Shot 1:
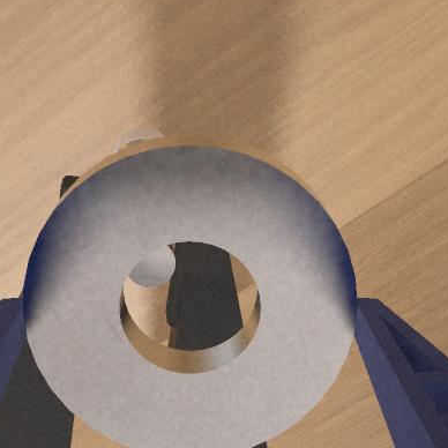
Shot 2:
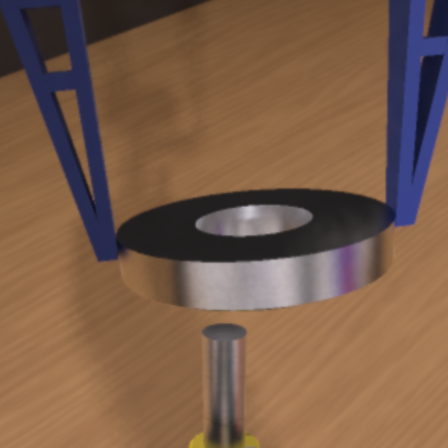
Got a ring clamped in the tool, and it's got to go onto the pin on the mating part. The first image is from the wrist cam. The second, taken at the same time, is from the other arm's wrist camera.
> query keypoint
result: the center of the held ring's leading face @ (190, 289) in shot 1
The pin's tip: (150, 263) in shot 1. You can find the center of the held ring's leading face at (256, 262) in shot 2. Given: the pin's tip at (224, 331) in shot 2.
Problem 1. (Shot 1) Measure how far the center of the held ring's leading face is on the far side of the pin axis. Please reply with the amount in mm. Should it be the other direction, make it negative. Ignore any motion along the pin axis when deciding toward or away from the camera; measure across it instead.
0.0

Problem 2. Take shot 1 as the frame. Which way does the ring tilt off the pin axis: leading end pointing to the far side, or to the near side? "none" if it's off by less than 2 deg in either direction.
none

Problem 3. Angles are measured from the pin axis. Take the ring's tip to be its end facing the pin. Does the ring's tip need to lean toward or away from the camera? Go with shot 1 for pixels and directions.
It needs to lean toward the camera.

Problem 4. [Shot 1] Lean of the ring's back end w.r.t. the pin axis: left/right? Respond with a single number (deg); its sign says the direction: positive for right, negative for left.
-4

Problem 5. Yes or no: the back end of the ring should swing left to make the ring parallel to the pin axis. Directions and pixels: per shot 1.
no
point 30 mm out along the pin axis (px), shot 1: (156, 354)
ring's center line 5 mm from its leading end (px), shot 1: (190, 303)
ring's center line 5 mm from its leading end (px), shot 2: (254, 231)
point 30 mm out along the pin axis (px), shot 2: (224, 145)
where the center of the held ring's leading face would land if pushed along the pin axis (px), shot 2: (254, 328)
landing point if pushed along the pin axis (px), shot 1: (185, 259)
